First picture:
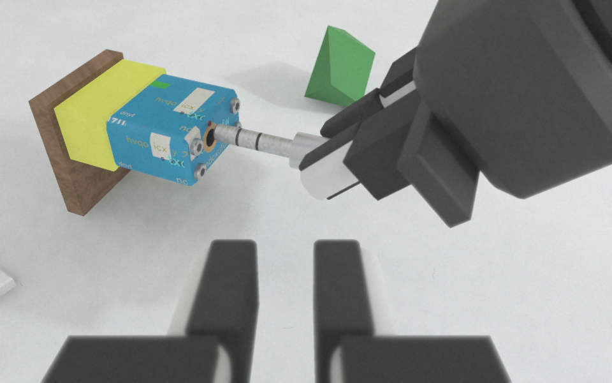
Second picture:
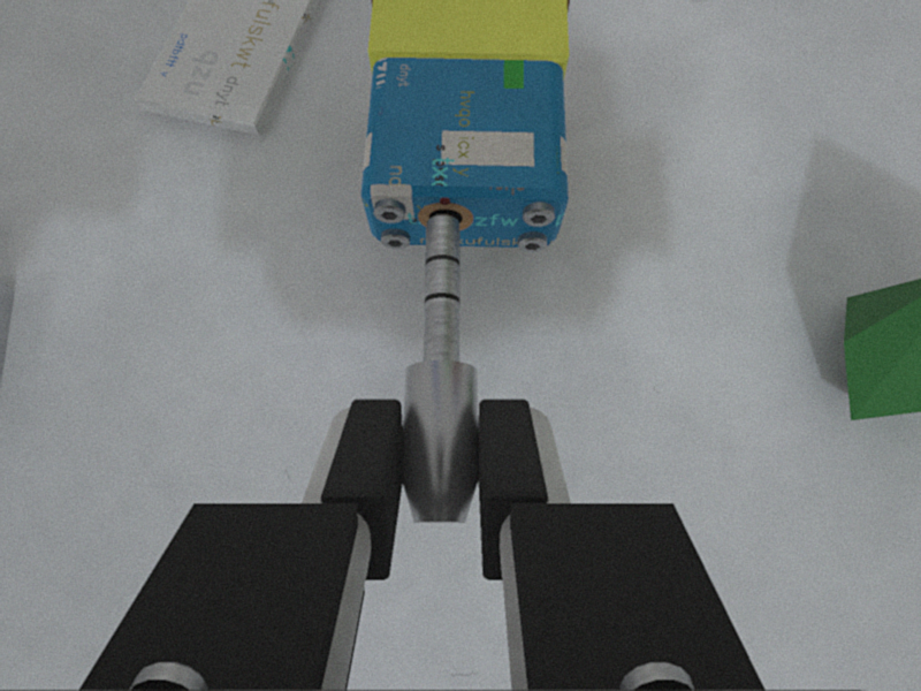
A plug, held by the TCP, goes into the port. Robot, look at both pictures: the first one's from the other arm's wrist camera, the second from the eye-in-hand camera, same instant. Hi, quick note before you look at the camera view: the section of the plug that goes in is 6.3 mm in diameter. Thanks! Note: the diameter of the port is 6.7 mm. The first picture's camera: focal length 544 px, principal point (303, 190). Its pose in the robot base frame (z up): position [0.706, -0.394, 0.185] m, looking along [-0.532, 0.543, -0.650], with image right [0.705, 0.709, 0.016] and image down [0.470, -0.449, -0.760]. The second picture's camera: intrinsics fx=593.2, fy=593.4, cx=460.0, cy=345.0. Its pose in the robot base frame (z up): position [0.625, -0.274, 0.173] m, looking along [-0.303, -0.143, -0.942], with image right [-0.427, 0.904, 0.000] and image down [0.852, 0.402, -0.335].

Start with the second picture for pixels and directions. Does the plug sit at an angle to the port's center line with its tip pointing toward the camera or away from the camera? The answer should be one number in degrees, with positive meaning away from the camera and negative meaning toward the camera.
0

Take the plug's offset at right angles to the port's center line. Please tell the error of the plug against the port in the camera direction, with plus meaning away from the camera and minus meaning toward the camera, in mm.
-3.4 mm
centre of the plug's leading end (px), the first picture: (216, 131)
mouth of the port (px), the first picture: (210, 137)
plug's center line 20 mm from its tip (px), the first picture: (268, 143)
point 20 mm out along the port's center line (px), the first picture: (261, 150)
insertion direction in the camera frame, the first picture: [-0.93, -0.25, 0.27]
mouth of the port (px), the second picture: (445, 217)
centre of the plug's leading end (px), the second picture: (443, 220)
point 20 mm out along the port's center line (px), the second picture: (442, 311)
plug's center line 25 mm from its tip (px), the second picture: (441, 344)
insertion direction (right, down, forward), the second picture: [0.03, -0.94, 0.33]
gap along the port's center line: 2.7 mm
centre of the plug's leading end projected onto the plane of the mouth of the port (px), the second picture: (443, 208)
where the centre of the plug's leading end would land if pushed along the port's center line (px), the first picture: (209, 130)
